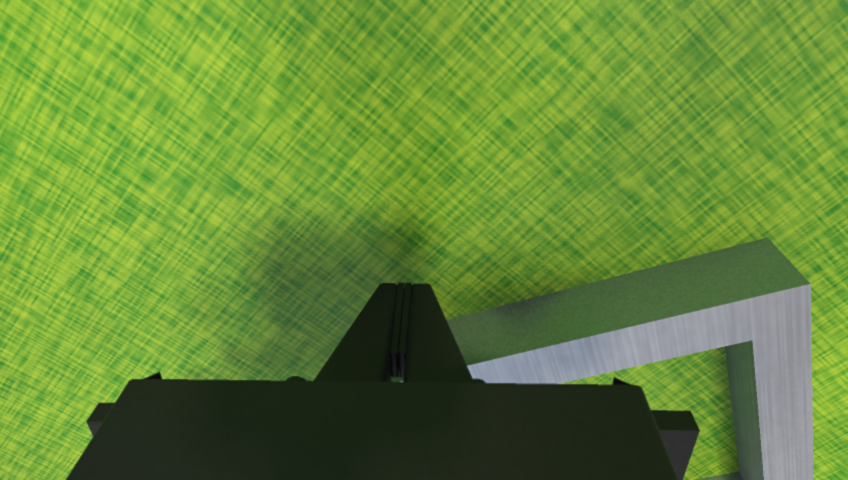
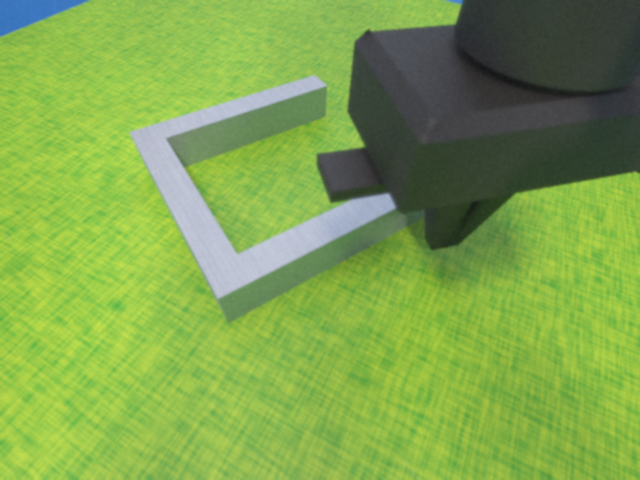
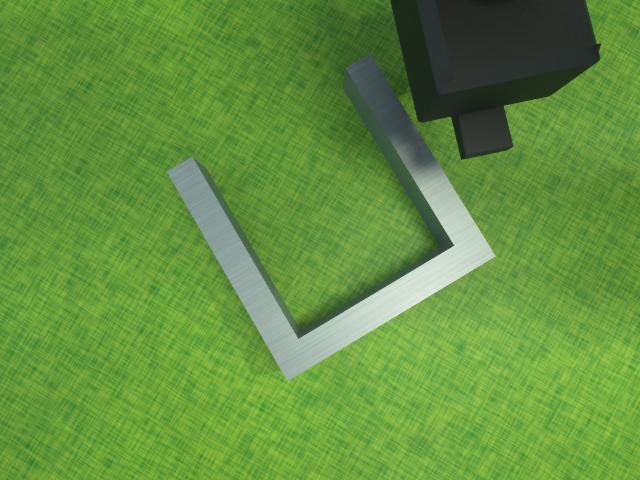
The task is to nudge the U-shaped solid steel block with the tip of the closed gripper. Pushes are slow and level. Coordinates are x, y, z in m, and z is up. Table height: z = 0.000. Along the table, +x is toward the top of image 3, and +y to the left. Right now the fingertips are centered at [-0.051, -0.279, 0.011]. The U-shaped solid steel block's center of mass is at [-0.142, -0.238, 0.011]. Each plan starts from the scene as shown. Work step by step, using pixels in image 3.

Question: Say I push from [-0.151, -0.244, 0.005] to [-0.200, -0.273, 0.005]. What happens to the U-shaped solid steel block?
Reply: Center of mass: [343, 239]
Path: [354, 257] to [407, 348]
The line of the push goes through the center of mass.
That leaves almost no lever to turn it.
Answer: It slides along with almost no turn.

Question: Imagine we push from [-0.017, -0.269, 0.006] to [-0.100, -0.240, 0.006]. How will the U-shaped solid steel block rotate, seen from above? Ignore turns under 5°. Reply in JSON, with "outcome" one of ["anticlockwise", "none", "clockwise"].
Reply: Center of mass: [343, 239]
Path: [397, 17] to [347, 165]
Looking along the push, its line passes 0.011 m right of the center of mass.
Pushing on the right turns it counterclockwise.
Answer: {"outcome": "anticlockwise"}

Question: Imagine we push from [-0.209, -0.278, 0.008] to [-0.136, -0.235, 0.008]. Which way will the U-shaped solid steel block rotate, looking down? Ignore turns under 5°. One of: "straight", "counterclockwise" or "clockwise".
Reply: Center of mass: [343, 239]
Path: [419, 366] to [337, 229]
The line of the push goes through the center of mass.
That leaves almost no lever to turn it.
Answer: straight

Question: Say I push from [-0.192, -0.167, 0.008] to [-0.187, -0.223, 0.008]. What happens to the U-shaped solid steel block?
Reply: Center of mass: [343, 239]
Path: [209, 333] to [315, 324]
Looking along the push, its line passes 0.044 m right of the center of mass.
Pushing on the right turns it counterclockwise.
Answer: It slides, and turns counterclockwise by about 15° (seen from above).
